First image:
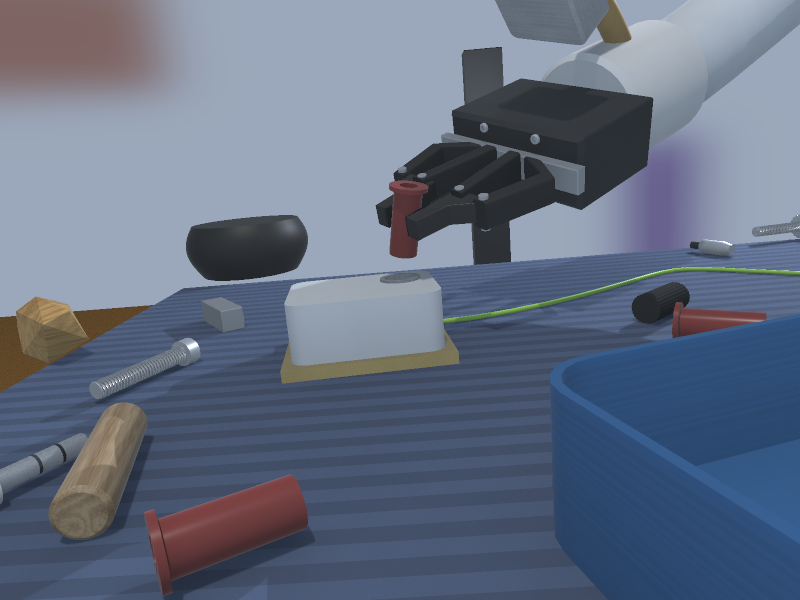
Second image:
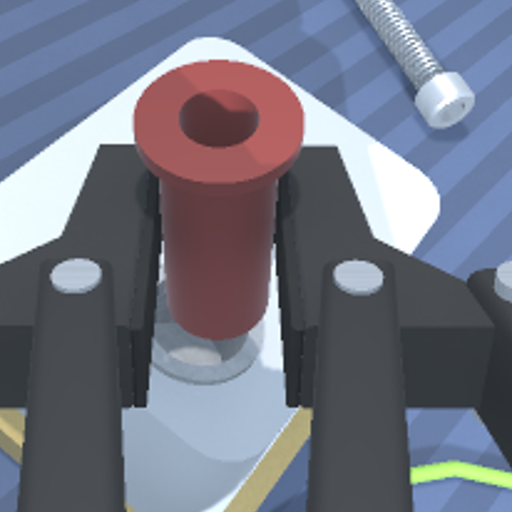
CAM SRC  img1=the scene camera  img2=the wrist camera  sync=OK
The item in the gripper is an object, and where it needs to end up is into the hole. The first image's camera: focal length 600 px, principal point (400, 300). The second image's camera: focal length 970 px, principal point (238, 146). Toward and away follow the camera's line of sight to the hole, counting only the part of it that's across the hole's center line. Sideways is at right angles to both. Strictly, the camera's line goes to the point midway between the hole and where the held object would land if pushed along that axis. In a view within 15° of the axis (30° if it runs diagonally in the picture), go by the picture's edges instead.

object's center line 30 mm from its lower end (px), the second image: (218, 139)
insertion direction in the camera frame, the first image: [0.08, 0.97, 0.23]

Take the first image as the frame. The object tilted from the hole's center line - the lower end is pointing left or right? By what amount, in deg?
left, 9 degrees

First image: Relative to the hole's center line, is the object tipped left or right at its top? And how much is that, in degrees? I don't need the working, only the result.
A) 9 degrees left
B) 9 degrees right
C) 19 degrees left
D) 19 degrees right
B
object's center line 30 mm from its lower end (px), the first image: (408, 192)
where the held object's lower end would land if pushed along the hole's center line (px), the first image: (404, 275)
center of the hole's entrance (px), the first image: (399, 276)

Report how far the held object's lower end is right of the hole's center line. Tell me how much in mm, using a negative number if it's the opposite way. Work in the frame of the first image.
2

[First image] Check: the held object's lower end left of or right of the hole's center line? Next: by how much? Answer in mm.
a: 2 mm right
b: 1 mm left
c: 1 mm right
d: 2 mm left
a
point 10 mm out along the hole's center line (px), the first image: (398, 256)
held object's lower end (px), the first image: (403, 253)

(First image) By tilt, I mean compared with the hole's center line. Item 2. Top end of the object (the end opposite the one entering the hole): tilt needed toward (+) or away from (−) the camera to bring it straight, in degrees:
-12°

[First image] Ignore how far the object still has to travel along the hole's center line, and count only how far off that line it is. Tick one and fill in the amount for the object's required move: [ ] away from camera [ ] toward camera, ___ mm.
Toward camera, 2 mm

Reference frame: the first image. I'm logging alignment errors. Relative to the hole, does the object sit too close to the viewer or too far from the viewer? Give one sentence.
It sits too far from the viewer.
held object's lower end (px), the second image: (217, 295)
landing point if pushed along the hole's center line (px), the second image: (197, 337)
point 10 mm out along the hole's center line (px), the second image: (216, 278)
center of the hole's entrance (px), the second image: (198, 317)
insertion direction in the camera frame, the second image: [-0.27, 0.64, 0.71]
